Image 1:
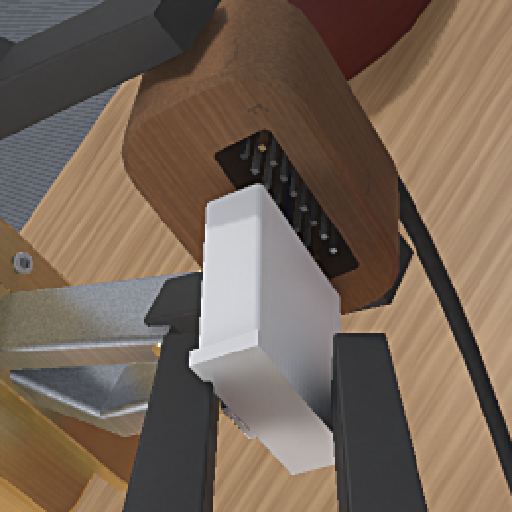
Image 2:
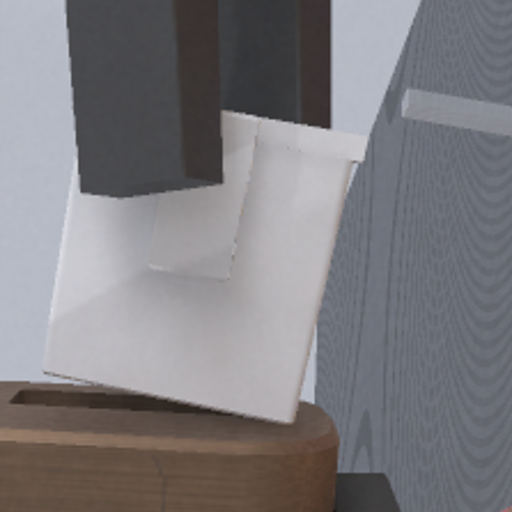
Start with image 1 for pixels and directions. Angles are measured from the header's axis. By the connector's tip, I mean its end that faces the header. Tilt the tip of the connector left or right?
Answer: Right
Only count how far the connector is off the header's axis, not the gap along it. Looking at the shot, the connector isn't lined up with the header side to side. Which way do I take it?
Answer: Right
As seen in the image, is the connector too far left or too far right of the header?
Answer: Too far left
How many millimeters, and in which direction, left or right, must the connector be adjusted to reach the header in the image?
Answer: 1 mm, right
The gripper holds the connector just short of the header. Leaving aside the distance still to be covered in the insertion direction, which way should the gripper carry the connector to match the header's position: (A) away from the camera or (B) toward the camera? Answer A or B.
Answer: B
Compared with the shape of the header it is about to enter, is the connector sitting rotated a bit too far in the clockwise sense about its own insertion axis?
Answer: Yes
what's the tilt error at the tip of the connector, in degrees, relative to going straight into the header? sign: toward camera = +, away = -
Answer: +7°
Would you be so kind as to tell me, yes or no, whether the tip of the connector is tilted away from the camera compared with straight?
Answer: No
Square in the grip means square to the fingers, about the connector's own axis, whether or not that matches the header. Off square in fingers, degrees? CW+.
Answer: -27°
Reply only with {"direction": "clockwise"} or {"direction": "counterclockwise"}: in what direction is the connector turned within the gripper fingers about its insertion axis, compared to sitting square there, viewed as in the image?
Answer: {"direction": "counterclockwise"}
